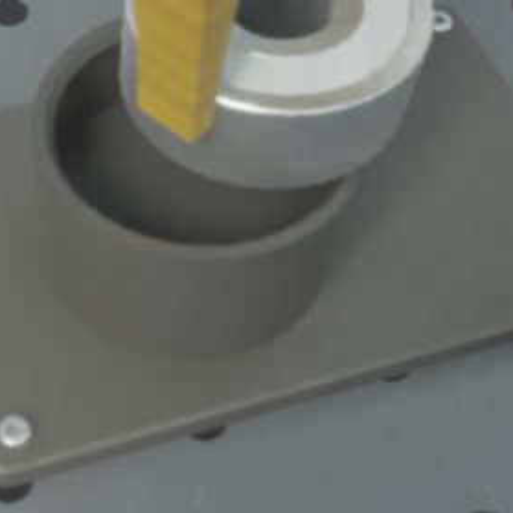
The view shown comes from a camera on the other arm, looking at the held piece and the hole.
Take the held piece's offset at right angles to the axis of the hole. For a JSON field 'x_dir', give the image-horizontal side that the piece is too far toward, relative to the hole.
right
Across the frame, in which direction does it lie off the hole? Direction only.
right
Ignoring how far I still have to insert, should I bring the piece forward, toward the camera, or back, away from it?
I should bring it forward.
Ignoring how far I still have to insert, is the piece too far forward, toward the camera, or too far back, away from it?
It's too far back.
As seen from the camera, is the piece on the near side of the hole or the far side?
far
